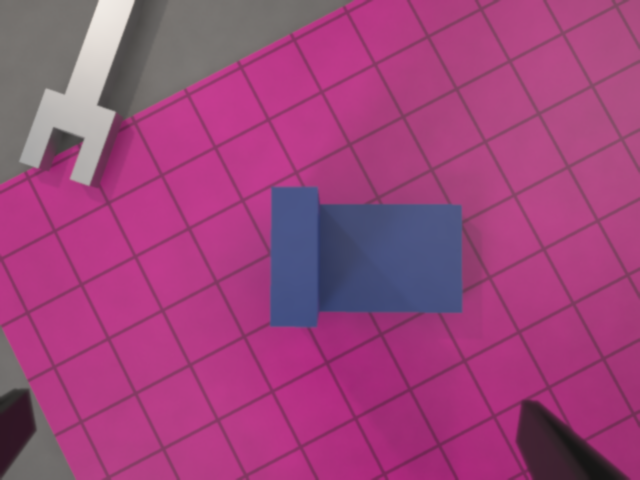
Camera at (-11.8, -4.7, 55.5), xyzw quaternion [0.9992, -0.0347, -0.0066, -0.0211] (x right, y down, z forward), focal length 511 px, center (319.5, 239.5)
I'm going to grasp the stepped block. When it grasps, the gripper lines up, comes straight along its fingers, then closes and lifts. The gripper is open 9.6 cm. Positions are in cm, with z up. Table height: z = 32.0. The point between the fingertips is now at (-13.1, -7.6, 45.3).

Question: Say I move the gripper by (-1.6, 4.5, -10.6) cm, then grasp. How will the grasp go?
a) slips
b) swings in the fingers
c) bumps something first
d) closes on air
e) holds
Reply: e
